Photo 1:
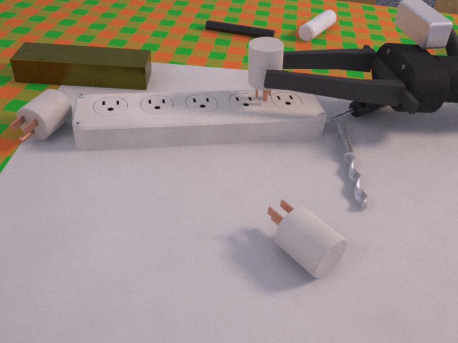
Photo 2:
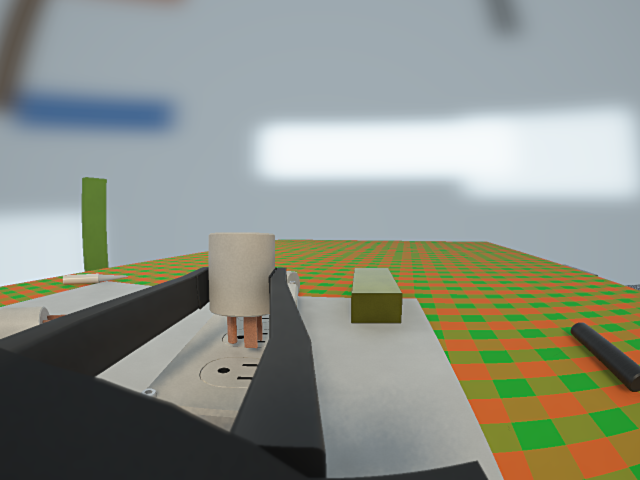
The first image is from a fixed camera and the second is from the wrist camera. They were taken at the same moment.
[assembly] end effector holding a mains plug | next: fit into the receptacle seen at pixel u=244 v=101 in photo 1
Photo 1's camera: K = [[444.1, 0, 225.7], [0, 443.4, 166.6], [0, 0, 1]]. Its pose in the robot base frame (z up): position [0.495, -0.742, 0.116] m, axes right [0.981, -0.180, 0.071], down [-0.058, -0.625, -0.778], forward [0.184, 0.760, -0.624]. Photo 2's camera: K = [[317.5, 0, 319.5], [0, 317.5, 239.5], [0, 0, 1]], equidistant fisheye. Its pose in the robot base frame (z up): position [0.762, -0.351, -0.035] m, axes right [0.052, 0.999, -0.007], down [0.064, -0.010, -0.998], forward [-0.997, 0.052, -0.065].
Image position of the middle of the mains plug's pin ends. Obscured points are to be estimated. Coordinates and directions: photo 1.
[263, 97]
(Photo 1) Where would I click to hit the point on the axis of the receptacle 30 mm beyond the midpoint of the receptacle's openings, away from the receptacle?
[247, 73]
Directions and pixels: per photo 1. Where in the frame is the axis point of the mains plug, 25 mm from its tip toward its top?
[264, 74]
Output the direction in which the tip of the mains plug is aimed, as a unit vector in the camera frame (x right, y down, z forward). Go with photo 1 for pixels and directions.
[0.02, 0.78, 0.63]
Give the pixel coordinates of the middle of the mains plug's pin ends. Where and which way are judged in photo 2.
[244, 343]
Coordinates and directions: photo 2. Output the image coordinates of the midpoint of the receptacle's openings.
[251, 337]
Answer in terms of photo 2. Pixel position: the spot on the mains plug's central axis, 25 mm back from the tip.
[242, 294]
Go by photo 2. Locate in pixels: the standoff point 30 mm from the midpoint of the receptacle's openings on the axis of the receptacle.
[248, 285]
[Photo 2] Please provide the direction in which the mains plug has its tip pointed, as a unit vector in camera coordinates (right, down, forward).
[0.00, 1.00, -0.02]
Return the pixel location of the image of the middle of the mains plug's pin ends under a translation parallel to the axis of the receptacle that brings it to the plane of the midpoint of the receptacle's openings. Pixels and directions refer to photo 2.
[244, 350]
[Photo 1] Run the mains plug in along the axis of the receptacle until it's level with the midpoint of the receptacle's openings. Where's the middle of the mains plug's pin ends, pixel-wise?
[263, 101]
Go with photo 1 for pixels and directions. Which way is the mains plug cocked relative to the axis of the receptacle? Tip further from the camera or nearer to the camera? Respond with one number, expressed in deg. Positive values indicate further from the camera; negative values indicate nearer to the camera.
0.7
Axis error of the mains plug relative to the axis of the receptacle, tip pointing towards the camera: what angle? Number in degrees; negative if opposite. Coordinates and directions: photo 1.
-0.7
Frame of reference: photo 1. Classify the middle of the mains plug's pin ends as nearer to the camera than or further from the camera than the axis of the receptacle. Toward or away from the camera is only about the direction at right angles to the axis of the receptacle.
Further
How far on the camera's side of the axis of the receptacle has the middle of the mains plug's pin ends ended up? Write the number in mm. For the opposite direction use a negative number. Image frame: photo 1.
-4.9
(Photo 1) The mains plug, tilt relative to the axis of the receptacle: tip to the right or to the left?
Right
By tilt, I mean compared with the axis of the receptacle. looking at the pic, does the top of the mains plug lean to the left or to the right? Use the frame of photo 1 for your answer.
left
